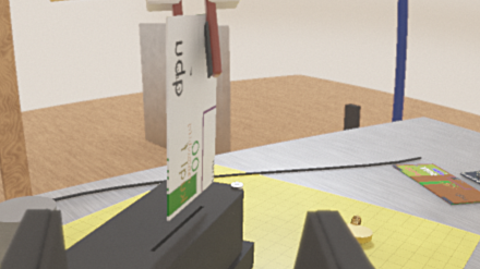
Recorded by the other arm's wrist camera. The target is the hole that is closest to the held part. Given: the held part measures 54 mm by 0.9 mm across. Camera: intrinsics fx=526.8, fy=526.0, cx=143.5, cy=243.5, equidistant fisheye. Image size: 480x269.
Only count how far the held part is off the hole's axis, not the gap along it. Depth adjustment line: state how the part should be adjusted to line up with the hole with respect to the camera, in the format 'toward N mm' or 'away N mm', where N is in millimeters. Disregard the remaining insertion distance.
toward 6 mm
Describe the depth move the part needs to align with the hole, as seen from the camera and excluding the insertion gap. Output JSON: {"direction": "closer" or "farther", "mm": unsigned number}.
{"direction": "closer", "mm": 6}
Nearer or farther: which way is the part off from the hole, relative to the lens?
Farther
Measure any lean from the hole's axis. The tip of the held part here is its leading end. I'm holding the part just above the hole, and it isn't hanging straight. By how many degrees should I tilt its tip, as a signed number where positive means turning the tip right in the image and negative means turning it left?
2°
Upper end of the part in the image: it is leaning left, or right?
right
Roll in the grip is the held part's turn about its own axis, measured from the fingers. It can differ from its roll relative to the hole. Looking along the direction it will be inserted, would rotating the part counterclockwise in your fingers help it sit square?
Yes
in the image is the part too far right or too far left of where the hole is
too far right
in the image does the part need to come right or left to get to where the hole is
left
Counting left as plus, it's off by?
-6 mm
